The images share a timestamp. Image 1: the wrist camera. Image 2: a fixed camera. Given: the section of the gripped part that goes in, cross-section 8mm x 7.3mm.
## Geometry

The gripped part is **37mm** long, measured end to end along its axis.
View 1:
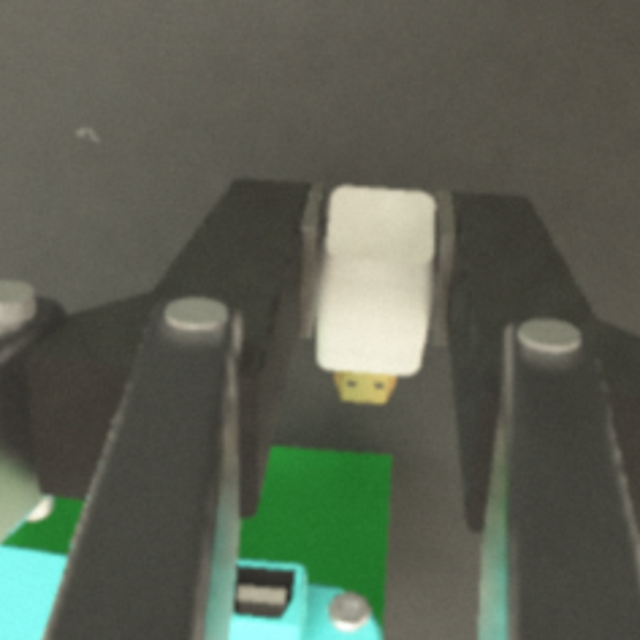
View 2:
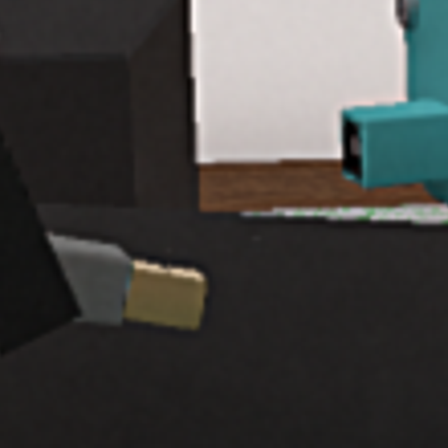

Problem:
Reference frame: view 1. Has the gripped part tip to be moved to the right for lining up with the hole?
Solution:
No
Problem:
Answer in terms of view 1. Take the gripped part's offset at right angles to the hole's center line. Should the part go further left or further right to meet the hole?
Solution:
left
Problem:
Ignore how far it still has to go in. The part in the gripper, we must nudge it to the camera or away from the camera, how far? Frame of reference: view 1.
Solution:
To the camera, 21.5 mm.
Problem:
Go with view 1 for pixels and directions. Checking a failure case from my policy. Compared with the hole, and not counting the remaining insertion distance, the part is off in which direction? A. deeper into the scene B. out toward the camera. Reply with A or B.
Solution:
A
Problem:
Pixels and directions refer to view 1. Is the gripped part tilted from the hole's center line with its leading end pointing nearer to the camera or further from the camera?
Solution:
Further
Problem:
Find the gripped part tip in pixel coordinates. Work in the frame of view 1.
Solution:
(365, 377)
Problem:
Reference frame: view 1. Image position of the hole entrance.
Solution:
(261, 592)
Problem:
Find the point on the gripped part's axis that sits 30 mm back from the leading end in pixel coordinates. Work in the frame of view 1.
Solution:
(377, 261)
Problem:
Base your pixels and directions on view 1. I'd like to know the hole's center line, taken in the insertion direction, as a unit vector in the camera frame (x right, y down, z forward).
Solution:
[-0.06, 0.82, 0.57]
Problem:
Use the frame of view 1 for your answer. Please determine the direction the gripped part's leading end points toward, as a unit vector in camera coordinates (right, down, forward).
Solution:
[-0.07, 0.63, 0.77]
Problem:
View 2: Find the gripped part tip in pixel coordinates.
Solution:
(198, 300)
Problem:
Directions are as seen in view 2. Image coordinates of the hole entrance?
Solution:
(351, 148)
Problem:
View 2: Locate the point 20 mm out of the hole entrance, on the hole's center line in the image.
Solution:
(217, 161)
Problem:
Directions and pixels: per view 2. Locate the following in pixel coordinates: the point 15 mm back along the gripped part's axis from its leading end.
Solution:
(99, 283)
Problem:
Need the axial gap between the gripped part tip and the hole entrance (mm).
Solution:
20.7 mm
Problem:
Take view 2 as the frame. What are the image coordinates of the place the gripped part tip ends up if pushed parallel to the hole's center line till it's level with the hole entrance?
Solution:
(332, 284)
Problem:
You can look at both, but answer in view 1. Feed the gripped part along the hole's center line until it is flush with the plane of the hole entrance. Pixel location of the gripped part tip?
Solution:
(360, 467)
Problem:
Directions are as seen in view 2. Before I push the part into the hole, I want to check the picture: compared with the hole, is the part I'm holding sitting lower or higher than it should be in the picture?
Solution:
lower
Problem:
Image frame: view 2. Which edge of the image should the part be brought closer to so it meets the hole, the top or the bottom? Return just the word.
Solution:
top
